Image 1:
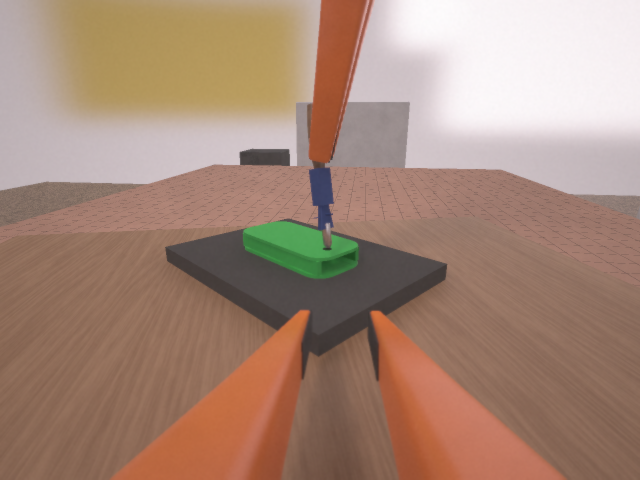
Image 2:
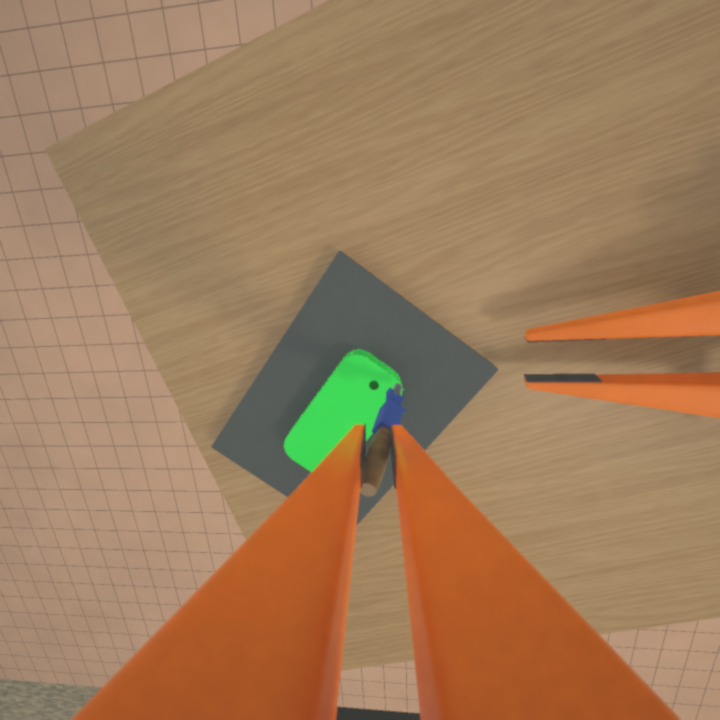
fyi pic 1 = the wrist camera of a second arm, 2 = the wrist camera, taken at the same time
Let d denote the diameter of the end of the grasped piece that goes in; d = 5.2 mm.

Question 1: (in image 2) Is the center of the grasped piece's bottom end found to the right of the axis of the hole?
yes

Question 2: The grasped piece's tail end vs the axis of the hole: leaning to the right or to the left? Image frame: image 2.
left

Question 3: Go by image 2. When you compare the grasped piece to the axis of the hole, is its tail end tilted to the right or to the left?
left

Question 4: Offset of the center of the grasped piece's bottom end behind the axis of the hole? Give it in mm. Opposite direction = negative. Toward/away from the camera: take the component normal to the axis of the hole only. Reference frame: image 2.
-2.9

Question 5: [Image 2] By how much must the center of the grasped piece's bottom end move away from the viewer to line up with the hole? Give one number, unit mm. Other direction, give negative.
2.9

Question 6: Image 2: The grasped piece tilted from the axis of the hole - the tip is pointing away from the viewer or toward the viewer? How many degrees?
8.4° toward
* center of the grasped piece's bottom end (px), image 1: (328,247)
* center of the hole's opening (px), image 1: (327,248)
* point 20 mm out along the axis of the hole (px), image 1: (327,217)
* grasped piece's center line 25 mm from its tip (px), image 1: (323,203)
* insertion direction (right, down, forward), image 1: [0.00, 0.95, 0.31]
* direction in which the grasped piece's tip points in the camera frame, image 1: [0.11, 0.98, 0.15]
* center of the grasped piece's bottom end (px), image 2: (398,385)
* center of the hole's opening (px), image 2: (373,385)
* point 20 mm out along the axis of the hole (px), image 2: (372,398)
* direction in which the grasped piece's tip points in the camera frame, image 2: [0.24, -0.40, 0.89]
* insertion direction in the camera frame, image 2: [0.09, -0.27, 0.96]
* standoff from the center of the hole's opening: 5.9 mm
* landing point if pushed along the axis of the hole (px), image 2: (397,381)
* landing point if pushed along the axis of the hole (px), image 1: (327,257)

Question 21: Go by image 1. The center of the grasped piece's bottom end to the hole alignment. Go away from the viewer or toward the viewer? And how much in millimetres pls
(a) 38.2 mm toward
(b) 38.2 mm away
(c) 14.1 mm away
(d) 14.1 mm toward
c
